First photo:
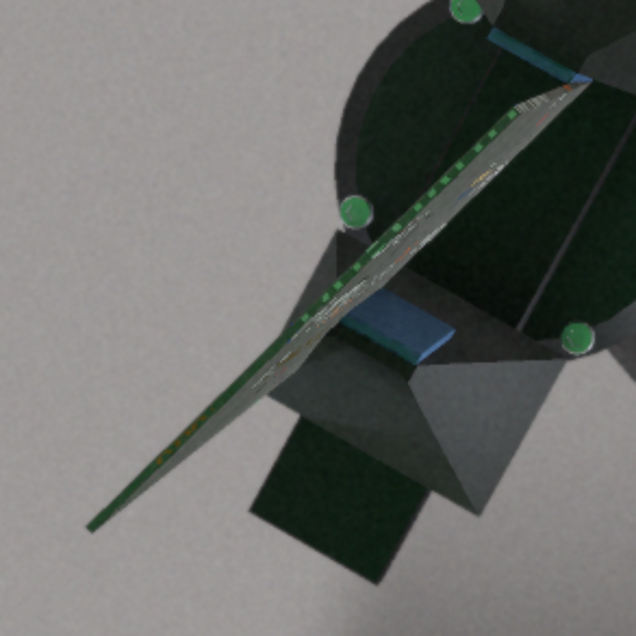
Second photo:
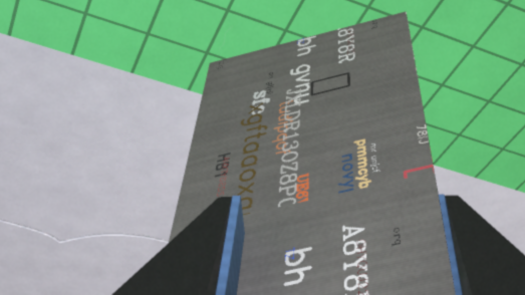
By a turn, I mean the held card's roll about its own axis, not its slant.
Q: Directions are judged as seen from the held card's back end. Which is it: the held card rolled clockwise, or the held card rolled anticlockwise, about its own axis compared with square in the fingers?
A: Anticlockwise
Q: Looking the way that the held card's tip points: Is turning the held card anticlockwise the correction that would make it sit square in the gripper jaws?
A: No
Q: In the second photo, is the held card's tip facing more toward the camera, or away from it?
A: Away
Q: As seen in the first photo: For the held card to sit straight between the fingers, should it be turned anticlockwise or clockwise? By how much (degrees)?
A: Anticlockwise, 17 degrees
